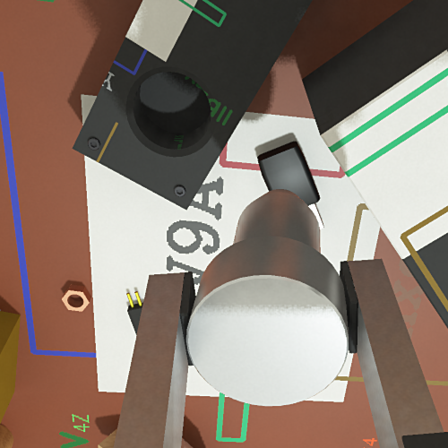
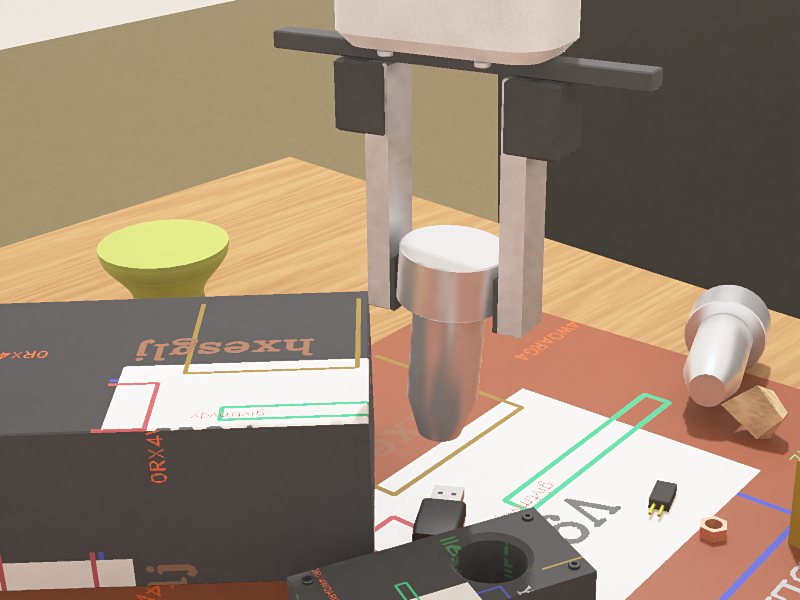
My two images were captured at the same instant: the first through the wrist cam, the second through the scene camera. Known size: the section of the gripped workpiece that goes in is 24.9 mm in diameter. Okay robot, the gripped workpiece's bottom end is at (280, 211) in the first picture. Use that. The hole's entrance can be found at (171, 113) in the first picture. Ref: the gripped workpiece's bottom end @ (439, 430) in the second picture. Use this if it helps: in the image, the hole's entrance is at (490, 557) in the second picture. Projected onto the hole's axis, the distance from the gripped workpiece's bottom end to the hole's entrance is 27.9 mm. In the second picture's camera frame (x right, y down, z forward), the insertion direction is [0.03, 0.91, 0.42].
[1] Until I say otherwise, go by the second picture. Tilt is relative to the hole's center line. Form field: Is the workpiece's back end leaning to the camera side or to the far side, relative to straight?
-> The back end leans 2° to the camera side.
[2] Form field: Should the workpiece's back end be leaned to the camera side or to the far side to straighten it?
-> The back end should be leaned 2° to the far side.
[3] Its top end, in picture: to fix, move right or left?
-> left
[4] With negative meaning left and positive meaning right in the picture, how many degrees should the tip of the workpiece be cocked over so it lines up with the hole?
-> 5°
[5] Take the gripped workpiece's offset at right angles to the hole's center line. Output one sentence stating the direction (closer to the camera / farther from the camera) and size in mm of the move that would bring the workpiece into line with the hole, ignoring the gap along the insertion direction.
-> Move it 37 mm closer to the camera.
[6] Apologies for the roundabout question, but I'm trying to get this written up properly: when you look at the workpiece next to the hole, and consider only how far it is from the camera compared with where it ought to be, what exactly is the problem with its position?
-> It's too far from the camera
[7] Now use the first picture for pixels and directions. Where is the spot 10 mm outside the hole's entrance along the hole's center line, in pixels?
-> (169, 122)
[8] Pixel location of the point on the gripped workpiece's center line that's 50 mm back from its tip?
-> (272, 295)
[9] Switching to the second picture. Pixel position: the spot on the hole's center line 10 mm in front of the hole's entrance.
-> (490, 532)
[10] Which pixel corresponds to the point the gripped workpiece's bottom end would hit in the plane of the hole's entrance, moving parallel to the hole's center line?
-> (440, 496)
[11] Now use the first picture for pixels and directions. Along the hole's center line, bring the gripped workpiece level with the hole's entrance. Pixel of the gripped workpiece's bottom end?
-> (276, 179)
